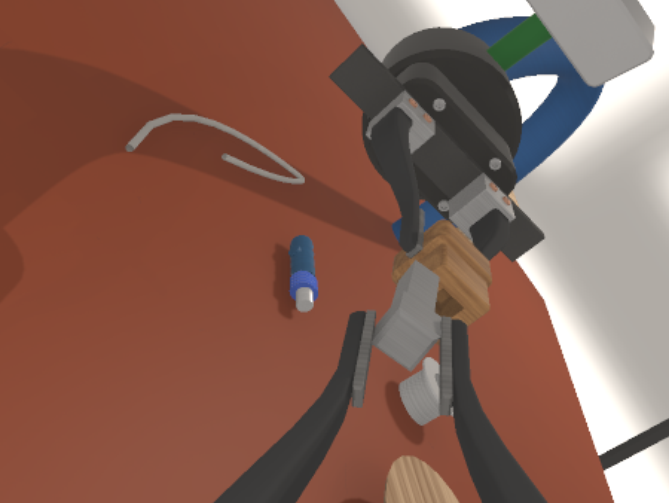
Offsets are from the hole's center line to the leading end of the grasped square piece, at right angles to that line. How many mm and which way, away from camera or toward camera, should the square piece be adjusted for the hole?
10.9 mm away from the camera.
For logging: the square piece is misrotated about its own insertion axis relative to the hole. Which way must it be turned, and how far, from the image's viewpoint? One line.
clockwise 11.5 degrees
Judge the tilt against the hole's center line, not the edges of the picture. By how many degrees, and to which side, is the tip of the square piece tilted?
3.7° to the right
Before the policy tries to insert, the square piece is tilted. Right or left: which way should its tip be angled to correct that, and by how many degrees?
Left, 3.7 degrees
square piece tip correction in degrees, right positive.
-3.7
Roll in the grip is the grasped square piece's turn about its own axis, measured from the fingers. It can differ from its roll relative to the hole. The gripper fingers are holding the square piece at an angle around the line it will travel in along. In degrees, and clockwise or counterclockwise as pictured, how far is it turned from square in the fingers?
31.6 degrees, clockwise
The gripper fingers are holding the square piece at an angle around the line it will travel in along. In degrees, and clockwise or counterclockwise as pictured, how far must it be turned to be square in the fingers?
31.6 degrees, counterclockwise
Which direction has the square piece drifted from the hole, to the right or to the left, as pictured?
It has drifted to the left.
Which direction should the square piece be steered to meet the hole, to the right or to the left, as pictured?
It should be steered to the right.
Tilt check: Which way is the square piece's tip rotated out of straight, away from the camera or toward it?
The tip is rotated 7.6° away from the camera.
